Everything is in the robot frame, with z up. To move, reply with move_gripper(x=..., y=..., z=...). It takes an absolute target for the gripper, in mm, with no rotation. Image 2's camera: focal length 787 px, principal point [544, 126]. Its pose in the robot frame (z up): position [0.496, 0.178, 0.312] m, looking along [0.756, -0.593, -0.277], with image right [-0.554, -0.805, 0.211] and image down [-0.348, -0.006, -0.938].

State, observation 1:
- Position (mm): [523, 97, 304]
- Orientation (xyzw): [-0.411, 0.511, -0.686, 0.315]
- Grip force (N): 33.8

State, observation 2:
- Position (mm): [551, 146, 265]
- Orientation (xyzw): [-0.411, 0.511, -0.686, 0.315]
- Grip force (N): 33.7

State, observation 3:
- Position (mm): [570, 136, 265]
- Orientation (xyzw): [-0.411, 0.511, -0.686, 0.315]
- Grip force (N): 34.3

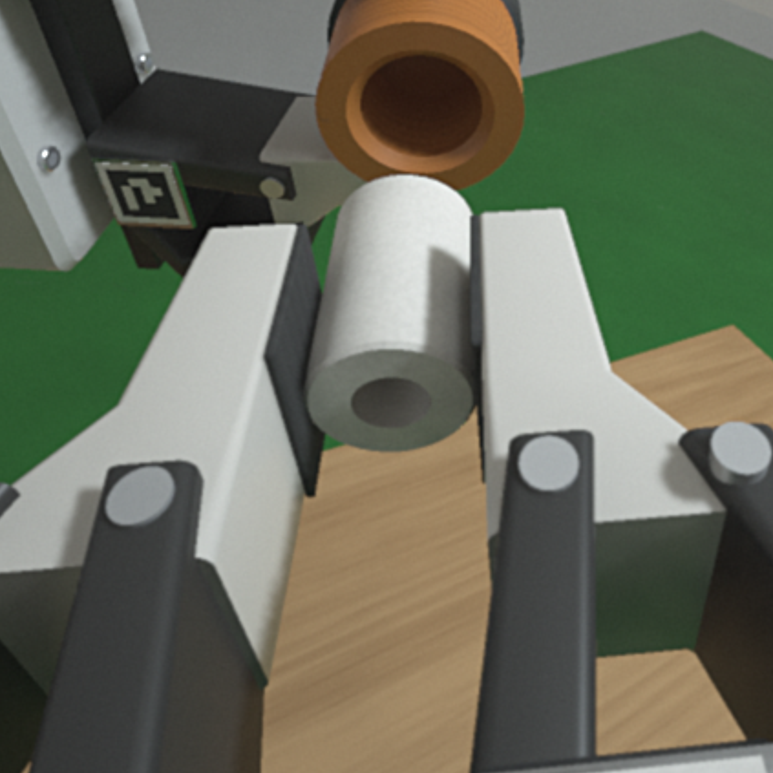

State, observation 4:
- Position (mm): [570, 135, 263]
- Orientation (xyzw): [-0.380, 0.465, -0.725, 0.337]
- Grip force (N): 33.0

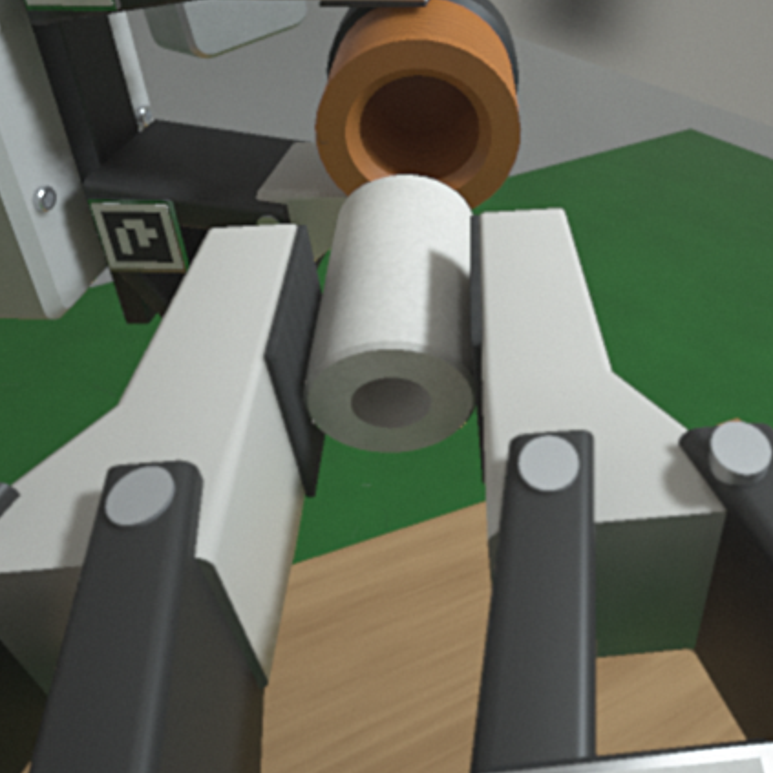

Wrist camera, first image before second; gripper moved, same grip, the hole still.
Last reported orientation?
[-0.380, 0.465, -0.725, 0.337]
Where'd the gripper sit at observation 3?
[570, 136, 265]
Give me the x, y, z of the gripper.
[570, 135, 263]
